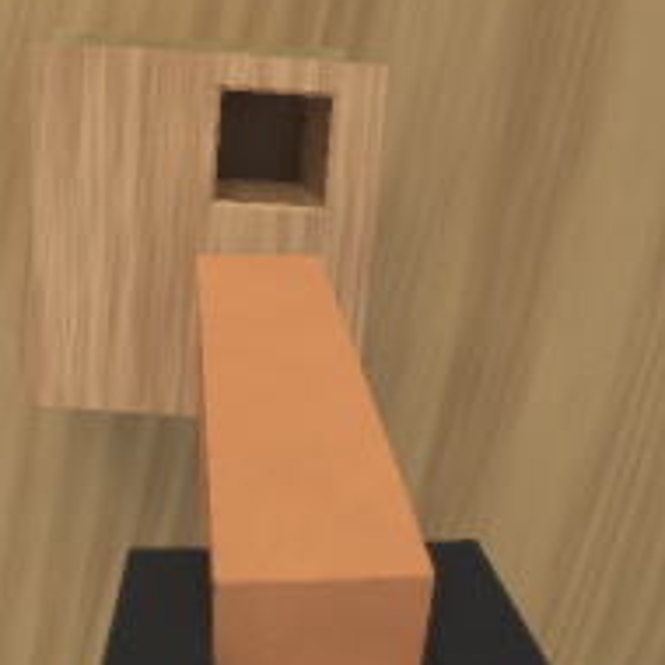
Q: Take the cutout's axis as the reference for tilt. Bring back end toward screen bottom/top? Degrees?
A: Toward screen top, 9°
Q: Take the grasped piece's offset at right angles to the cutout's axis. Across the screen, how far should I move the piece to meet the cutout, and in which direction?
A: 4.3 mm to the right
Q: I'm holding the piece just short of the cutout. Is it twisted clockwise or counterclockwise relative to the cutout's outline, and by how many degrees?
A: Counterclockwise, 4 degrees.
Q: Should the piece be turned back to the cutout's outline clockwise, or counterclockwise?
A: clockwise
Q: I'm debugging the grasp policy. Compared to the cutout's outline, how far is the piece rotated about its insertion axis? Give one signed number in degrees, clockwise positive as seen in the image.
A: -4°
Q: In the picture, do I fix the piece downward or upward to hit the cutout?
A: Fix it upward in the picture.
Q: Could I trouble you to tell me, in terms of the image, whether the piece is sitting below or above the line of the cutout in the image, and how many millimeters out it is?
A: Below, 24.4 mm
